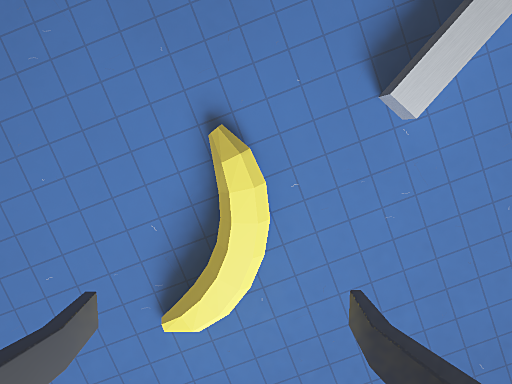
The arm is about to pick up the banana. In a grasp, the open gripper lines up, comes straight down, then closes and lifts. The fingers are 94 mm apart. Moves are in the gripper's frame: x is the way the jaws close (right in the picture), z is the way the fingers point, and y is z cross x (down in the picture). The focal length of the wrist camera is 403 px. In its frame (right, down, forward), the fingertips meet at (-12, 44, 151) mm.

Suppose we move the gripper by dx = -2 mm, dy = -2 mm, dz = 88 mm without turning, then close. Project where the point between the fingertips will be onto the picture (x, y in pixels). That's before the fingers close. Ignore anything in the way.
(230, 240)

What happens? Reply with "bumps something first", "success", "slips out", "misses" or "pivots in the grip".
misses

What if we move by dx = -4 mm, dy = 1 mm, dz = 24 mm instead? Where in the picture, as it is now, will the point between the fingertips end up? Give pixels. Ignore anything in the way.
(218, 287)

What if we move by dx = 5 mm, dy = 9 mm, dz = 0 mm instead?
(238, 330)

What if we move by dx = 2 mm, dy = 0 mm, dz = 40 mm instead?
(233, 272)

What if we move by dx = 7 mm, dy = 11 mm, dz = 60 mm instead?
(245, 279)

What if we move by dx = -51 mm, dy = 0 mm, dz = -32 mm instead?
(42, 357)

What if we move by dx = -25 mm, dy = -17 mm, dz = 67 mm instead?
(183, 223)

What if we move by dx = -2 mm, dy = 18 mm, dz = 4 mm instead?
(219, 350)

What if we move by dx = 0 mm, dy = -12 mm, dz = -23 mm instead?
(218, 304)
